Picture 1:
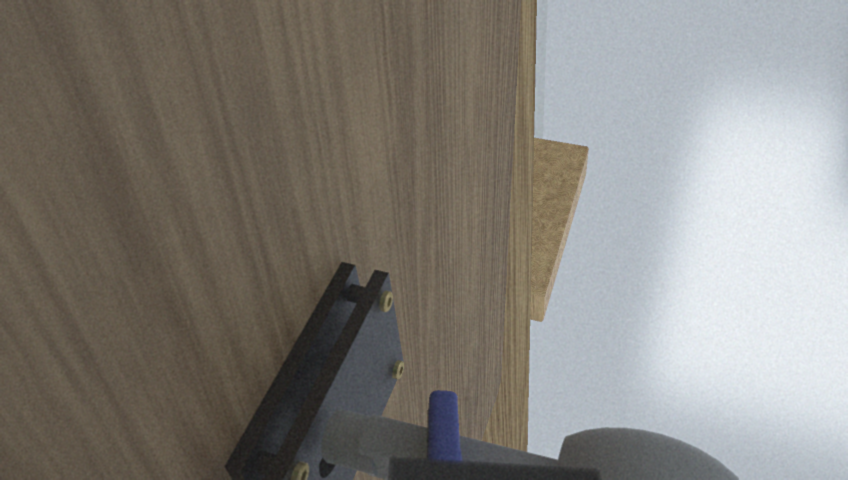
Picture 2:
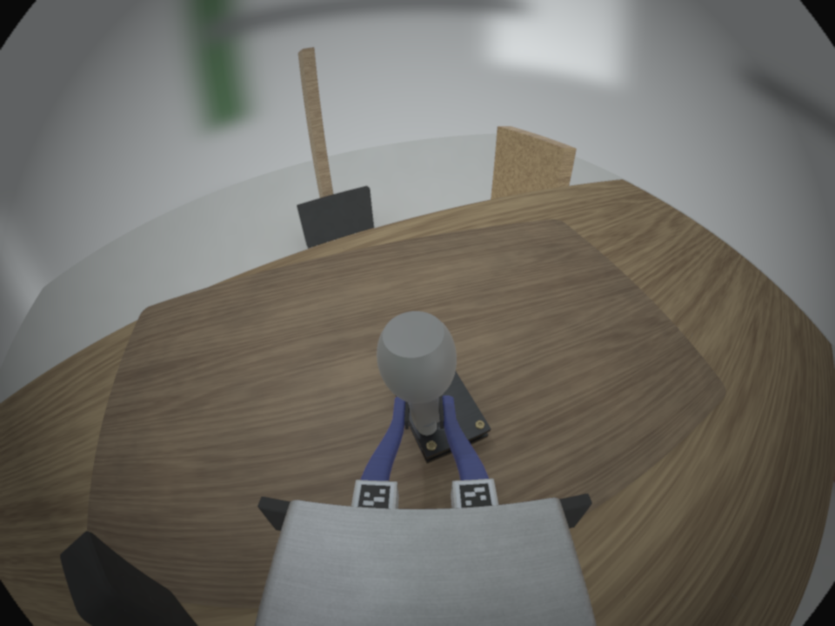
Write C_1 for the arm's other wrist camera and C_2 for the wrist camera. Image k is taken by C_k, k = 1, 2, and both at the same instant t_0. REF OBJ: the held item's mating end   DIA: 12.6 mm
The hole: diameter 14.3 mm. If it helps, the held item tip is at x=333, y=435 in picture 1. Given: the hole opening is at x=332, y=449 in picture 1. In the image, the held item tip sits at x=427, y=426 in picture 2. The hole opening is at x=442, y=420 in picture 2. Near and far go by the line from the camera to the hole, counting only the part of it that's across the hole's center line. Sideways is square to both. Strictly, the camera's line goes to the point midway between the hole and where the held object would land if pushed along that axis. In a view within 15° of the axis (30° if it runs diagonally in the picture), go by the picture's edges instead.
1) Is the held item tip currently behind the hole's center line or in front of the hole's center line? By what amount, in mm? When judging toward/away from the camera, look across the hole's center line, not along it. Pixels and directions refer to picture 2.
in front, 6 mm
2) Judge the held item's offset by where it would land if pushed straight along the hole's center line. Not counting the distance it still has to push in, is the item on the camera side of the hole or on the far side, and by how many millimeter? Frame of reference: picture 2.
On the camera side, 6 mm.
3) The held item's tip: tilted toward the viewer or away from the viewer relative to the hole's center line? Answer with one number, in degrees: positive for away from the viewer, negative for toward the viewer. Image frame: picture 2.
1
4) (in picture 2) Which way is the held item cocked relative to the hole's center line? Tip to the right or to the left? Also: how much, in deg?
right, 4 degrees
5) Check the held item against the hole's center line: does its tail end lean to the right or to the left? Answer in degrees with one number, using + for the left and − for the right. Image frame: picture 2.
4
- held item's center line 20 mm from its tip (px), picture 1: x=411, y=455
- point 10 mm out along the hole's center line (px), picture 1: x=368, y=461
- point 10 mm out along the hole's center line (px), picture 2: x=443, y=413
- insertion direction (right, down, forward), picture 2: [0.02, 0.71, 0.70]
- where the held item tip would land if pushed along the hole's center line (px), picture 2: x=427, y=428
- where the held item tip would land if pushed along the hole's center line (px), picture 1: x=322, y=431
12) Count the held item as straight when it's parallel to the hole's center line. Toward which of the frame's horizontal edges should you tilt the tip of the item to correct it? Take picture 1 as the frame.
Toward the top edge
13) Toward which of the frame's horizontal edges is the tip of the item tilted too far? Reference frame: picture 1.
Toward the bottom edge
